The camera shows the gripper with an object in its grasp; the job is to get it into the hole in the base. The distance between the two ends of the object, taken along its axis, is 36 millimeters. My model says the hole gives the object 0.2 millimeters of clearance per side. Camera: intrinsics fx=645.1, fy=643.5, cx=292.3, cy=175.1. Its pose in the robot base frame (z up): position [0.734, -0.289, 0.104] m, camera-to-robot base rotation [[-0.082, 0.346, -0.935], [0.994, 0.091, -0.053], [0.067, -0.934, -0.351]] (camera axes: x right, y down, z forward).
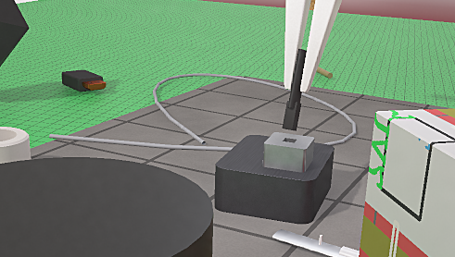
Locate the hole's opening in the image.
x=289, y=140
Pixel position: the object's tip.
x=289, y=129
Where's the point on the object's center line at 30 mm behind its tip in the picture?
x=301, y=63
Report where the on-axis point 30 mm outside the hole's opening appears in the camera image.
x=294, y=72
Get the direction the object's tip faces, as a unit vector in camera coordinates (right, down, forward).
[-0.19, 0.98, 0.06]
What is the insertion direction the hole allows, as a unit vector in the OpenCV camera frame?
[-0.07, 0.93, 0.35]
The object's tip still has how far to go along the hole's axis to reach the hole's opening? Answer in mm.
3 mm
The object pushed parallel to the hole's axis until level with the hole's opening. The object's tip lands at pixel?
x=288, y=135
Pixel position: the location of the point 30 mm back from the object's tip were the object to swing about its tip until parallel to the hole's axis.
x=293, y=63
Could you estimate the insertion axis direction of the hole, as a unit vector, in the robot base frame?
[0.00, 0.00, -1.00]
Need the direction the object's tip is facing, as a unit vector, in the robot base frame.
[0.30, -0.10, -0.95]
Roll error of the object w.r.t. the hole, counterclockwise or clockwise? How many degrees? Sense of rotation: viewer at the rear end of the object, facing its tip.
Unclear from this view: probably between 39° clockwise and 4° counterclockwise. A closer look or another angle would help.
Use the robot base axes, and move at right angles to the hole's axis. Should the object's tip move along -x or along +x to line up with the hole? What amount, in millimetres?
+x, 7 mm
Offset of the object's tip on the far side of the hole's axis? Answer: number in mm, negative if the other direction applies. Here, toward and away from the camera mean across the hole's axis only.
7
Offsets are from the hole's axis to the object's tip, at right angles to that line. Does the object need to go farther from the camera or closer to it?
Closer to the camera, by 7 mm.
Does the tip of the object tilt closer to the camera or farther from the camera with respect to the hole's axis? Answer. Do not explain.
closer
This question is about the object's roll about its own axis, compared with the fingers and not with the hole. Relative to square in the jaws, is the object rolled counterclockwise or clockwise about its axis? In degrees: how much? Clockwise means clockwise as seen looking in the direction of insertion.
Unclear from this view: somewhere between 23° clockwise and 20° counterclockwise. A closer look or another angle would help.
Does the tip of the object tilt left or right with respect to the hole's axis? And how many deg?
left, 7°
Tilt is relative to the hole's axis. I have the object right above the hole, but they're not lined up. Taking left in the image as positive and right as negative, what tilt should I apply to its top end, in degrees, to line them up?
7°
